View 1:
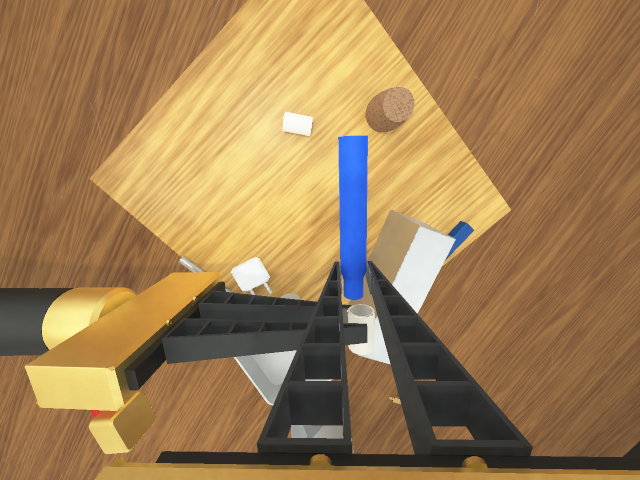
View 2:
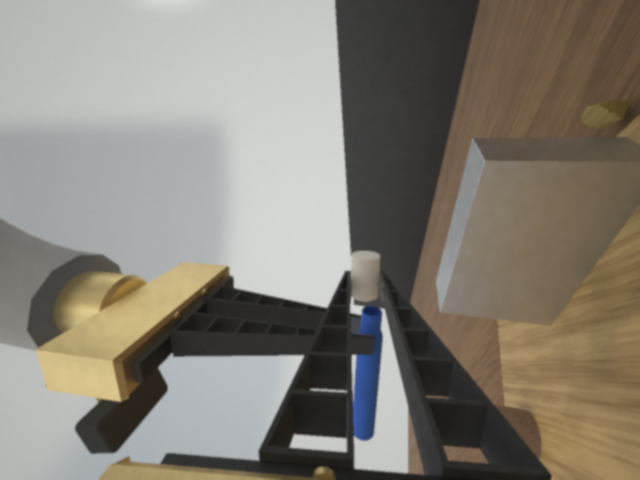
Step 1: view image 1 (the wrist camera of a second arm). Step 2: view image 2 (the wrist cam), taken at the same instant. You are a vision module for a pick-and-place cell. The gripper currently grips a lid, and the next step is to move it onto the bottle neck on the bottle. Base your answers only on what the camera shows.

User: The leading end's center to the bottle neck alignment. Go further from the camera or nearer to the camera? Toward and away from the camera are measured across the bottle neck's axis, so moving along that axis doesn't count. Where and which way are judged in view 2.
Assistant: nearer

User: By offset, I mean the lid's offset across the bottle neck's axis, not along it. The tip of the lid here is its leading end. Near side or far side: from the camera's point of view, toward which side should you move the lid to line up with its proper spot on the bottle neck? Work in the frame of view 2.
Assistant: Near side

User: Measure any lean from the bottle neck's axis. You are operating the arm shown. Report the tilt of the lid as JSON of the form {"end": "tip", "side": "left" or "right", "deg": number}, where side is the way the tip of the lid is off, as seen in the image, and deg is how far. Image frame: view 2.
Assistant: {"end": "tip", "side": "right", "deg": 2}

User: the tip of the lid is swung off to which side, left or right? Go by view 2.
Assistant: right
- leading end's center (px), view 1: (361, 310)
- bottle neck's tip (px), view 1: (353, 295)
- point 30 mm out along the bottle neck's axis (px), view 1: (353, 332)
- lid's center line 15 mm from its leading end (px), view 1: (361, 329)
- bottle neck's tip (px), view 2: (372, 310)
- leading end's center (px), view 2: (364, 295)
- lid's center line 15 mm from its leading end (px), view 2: (364, 274)
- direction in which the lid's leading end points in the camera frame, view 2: [0.02, 0.96, 0.27]
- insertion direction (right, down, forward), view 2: [-0.01, 0.96, 0.29]
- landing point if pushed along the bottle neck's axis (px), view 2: (363, 306)
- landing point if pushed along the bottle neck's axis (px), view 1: (361, 299)

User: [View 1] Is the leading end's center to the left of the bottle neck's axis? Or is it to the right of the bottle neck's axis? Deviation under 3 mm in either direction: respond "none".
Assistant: right

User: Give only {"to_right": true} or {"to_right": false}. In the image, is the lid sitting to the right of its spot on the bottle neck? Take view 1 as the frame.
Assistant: {"to_right": true}
